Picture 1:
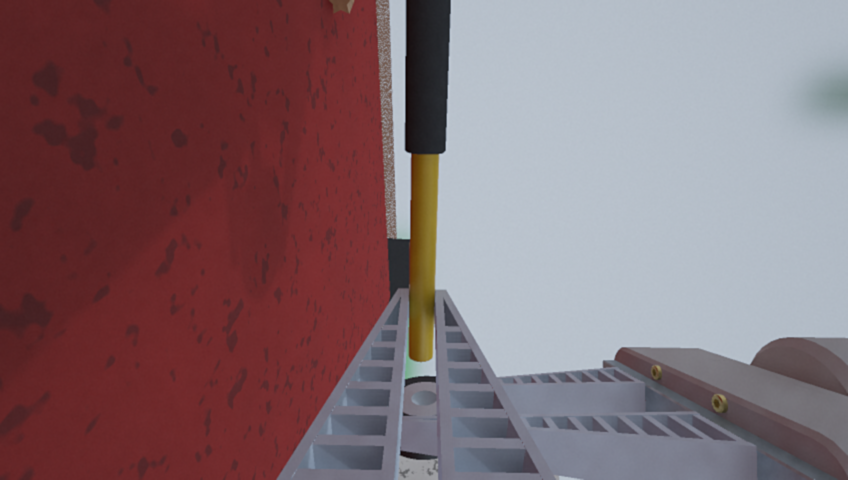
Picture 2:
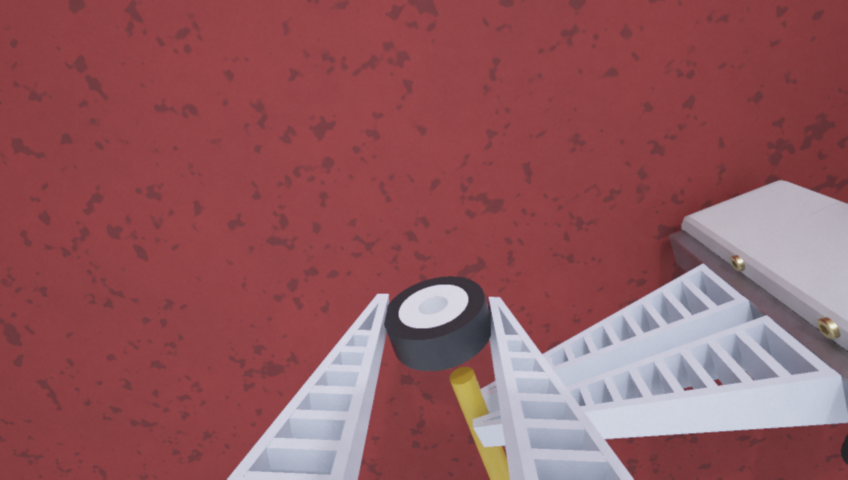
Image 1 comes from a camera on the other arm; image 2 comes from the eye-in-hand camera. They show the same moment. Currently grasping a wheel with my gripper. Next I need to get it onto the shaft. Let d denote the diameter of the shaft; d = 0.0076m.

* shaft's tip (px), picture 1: [420, 355]
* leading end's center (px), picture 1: [424, 397]
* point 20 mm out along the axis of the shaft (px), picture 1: [419, 410]
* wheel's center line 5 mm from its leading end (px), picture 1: [425, 411]
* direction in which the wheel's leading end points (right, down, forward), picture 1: [-0.04, -0.97, -0.22]
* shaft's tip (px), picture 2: [461, 375]
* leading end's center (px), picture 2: [442, 336]
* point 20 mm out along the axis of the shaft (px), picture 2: [440, 321]
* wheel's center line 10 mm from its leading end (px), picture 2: [434, 308]
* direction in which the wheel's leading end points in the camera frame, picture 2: [0.26, 0.87, 0.42]
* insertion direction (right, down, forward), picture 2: [0.33, 0.88, 0.35]
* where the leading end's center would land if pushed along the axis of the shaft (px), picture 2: [459, 379]
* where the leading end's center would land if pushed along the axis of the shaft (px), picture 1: [425, 354]
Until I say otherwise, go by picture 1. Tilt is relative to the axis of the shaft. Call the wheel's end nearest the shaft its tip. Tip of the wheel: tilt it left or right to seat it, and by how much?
Right by 4°
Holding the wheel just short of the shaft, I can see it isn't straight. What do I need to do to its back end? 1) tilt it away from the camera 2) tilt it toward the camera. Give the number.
1
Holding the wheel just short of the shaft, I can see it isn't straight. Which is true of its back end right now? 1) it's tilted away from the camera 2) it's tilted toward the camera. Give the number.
2
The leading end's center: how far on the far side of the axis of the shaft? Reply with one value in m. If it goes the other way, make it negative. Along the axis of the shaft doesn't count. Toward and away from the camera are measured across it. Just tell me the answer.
+0.0006
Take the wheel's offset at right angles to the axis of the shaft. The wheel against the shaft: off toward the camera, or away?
away
